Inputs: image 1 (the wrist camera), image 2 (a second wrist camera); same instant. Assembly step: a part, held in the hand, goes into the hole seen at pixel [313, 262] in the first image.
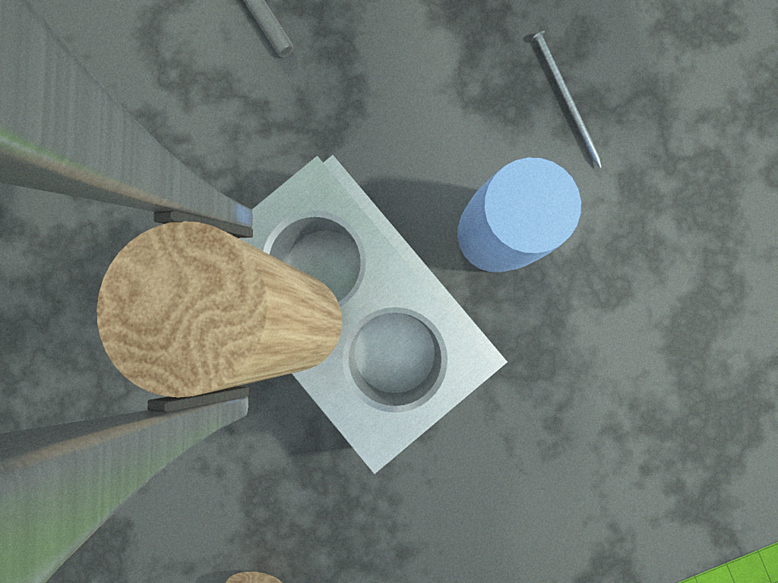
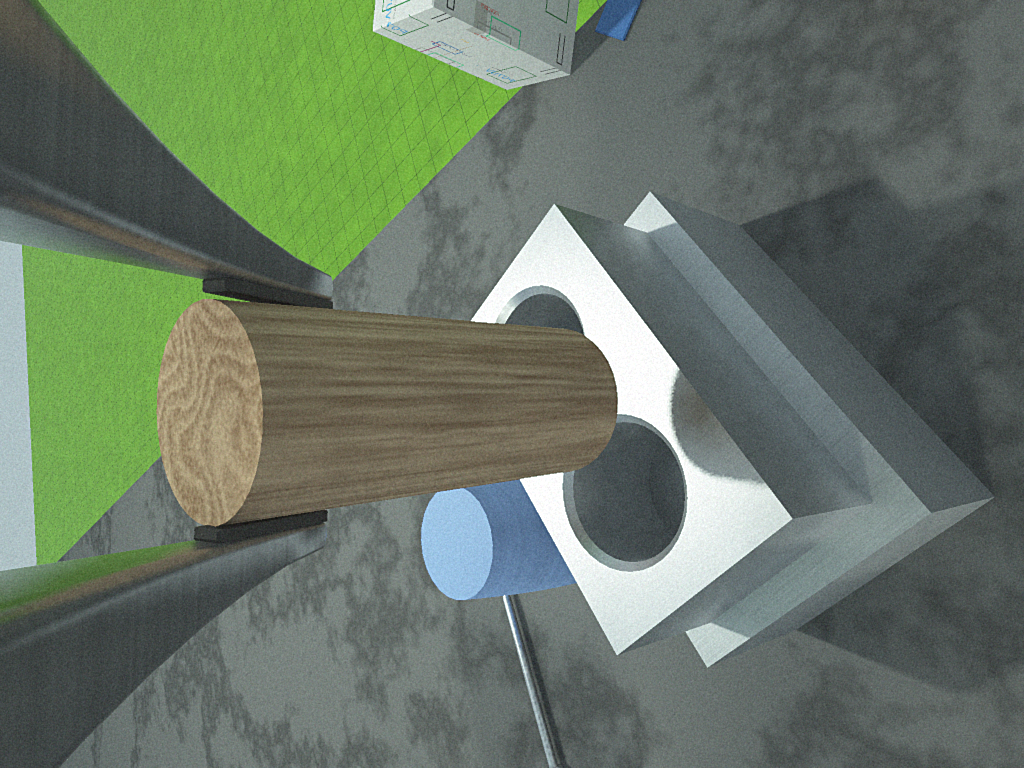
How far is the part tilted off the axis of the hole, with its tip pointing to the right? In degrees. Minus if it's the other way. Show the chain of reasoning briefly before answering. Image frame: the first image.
Tip at (293, 322)
50 mm back along its center line: (236, 315)
If it were straight, that would be at (253, 325)
The difference has a component of 16.9 px to the left
At about 4.48 px/mm, that's 16.9 / 4.48 = 3.8 mm
Its tail end leans asin(3.8 / 50) = 4° that way, so its tip points to the right
So: 4
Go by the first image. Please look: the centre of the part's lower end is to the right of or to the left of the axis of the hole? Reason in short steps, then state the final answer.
Tip at (293, 322), hole at (313, 262)
Gap along the axis ≈ 24.8 mm
Pushed straight in, it lands at (305, 321)
Its miss has a component of 7.5 px to the left
Scale that way ≈ 2.79 px/mm
Offset = 7.5 / 2.79 = 2.7 mm
So: Left
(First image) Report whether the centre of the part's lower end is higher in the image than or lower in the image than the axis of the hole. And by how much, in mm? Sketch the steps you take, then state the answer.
Tip at (293, 322), hole at (313, 262)
Gap along the axis ≈ 24.8 mm
Pushed straight in, it lands at (305, 321)
Its miss has a component of 59.2 px toward the bottom of the picture
Scale that way ≈ 2.79 px/mm
Offset = 59.2 / 2.79 = 21.2 mm
So: 21.2 mm lower
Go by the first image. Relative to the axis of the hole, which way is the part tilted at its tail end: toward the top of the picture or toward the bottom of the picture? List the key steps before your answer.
Tip at (293, 322)
50 mm back along its center line: (236, 315)
If it were straight, that would be at (253, 325)
The difference has a component of 10.4 px toward the top of the picture
At about 4.49 px/mm, that's 10.4 / 4.49 = 2.3 mm
Its tail end leans asin(2.3 / 50) = 3° that way, so its tip points toward the bottom of the picture
So: Up
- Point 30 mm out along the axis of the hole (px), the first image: (299, 252)
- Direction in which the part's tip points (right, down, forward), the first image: [0.08, 0.09, 0.99]
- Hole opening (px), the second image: (620, 491)
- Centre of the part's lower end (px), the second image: (558, 400)
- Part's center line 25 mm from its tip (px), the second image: (476, 403)
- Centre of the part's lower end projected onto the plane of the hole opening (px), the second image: (628, 402)
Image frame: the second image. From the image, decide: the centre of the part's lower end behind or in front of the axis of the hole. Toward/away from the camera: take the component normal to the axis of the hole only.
In front
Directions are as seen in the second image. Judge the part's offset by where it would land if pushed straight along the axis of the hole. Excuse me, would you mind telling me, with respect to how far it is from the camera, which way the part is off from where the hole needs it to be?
Too near the camera
